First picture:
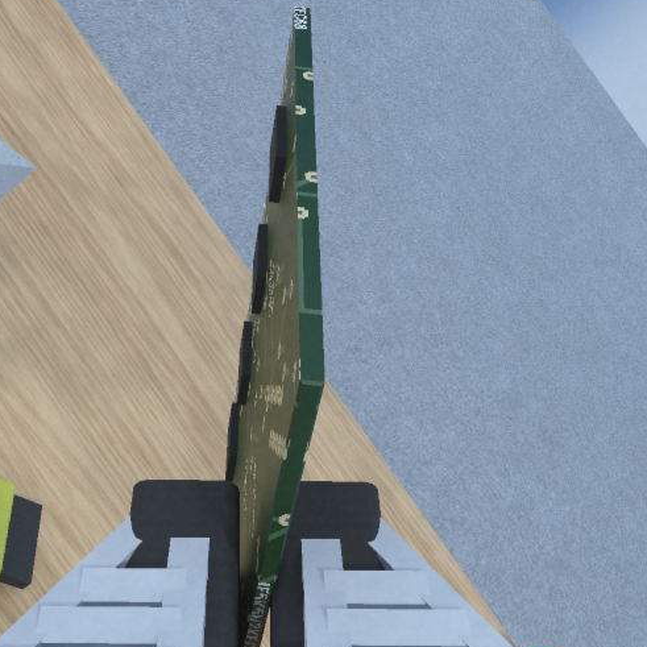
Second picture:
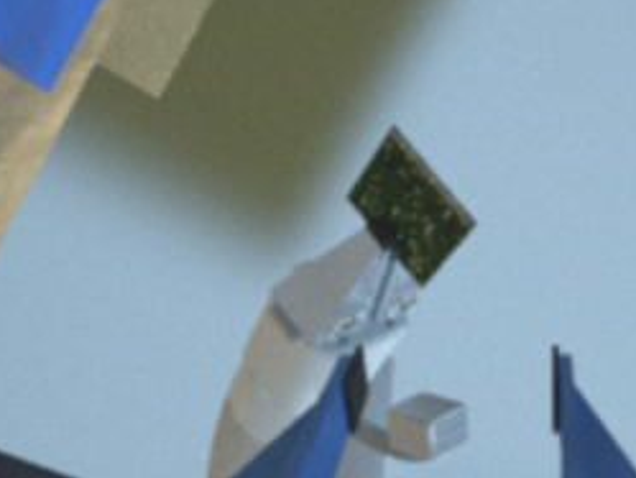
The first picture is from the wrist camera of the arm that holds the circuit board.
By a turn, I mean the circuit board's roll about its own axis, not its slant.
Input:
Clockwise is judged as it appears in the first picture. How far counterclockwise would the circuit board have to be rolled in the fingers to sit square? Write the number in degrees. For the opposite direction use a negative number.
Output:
6.5
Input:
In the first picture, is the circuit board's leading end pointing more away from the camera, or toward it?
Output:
Away
